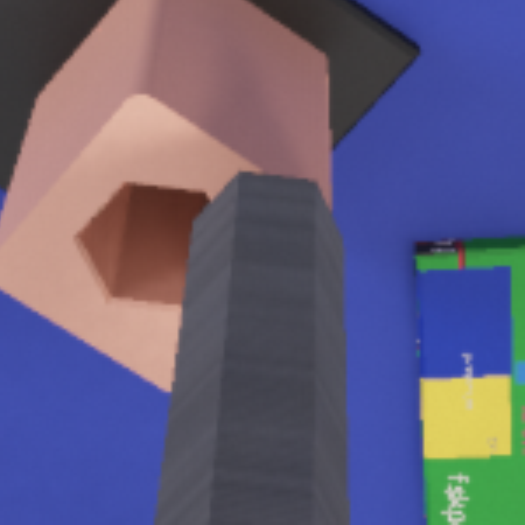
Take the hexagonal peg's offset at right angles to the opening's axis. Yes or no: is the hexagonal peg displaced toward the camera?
Yes

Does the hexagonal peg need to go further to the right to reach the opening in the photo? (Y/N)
N

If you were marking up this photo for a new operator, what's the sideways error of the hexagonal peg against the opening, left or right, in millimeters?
Right, 12 mm

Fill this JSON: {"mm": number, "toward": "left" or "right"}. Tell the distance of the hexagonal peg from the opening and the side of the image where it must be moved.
{"mm": 12, "toward": "left"}
